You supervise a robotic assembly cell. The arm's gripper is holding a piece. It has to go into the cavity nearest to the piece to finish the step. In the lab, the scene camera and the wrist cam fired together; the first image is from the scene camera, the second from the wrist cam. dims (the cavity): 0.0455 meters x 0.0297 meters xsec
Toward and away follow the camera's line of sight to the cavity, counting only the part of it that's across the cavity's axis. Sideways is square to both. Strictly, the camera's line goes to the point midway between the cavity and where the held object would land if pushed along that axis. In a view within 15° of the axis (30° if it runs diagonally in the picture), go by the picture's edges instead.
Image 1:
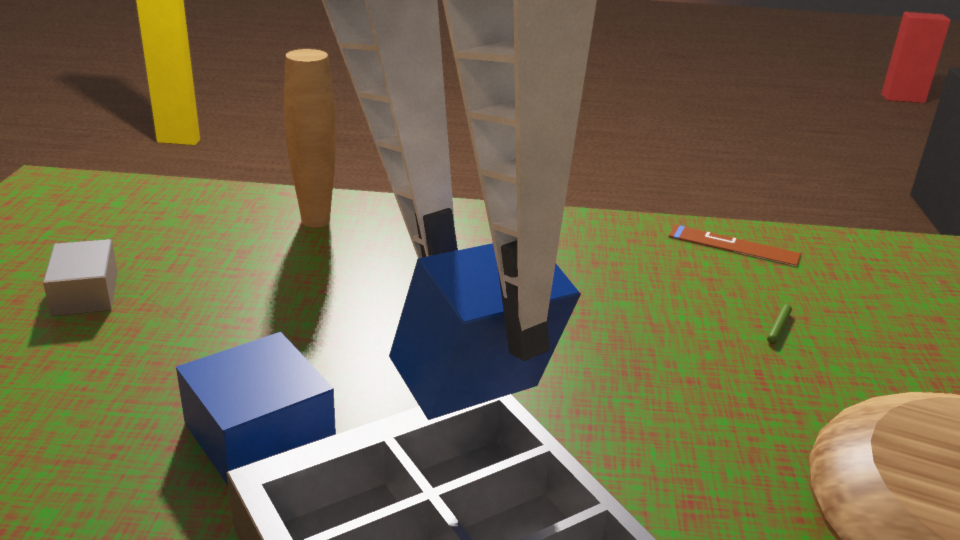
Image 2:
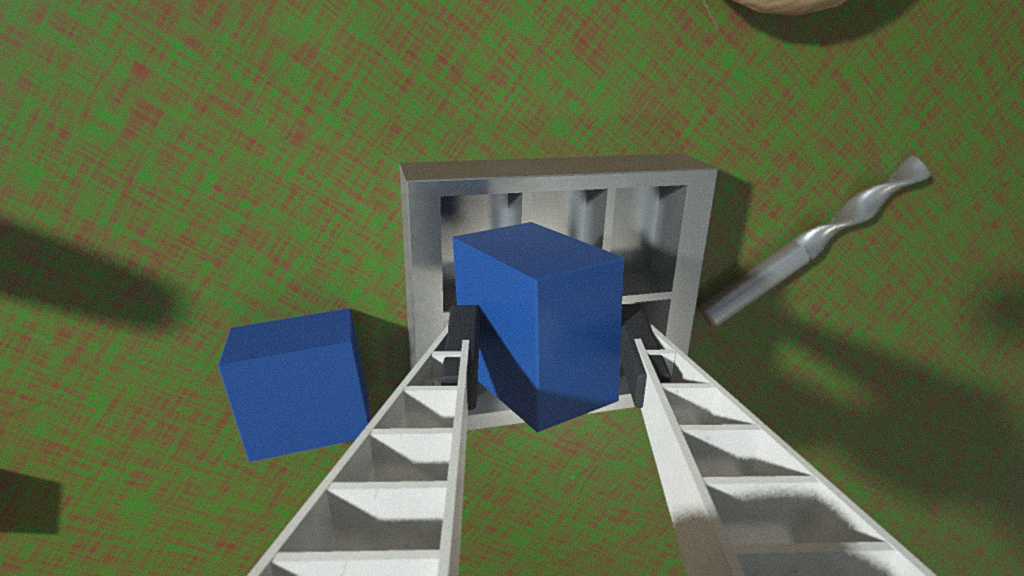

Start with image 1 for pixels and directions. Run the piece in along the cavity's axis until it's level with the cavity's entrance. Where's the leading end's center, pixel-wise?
(460, 440)

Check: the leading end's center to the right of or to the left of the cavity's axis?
left

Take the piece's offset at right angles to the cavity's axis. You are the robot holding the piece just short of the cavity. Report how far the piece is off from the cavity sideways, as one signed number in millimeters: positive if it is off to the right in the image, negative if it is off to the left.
-3 mm

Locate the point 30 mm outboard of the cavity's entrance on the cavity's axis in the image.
(471, 373)

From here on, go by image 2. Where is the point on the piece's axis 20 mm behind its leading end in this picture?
(527, 313)

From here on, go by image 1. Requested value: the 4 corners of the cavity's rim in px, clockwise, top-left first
(392, 437), (499, 399), (544, 444), (432, 488)

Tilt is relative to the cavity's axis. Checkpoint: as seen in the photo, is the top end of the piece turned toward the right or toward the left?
right

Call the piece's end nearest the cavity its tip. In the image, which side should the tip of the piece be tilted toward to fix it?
Right

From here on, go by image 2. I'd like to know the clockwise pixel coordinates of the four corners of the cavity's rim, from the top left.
(440, 196), (522, 192), (519, 305), (443, 312)

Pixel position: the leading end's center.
(495, 293)

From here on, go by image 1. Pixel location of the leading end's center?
(463, 372)

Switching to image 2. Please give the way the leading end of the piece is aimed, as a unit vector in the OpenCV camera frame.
[-0.52, -0.29, 0.80]

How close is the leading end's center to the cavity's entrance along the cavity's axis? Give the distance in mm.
30 mm

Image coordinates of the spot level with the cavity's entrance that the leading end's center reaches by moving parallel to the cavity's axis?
(477, 260)

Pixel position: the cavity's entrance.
(481, 254)

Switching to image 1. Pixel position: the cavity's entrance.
(468, 441)

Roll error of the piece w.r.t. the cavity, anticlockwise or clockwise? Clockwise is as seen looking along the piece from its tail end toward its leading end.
anticlockwise

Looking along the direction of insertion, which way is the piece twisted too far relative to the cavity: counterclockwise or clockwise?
counterclockwise

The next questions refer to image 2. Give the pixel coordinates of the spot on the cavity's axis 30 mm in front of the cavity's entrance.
(500, 287)

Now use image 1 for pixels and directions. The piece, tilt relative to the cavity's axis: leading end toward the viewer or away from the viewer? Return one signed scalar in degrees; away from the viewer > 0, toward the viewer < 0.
+11.8

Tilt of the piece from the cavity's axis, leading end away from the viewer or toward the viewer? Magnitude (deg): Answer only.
11.8° away

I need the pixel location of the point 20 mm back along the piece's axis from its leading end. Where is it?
(478, 333)

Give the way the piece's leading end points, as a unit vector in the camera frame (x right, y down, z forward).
[-0.26, 0.71, 0.65]
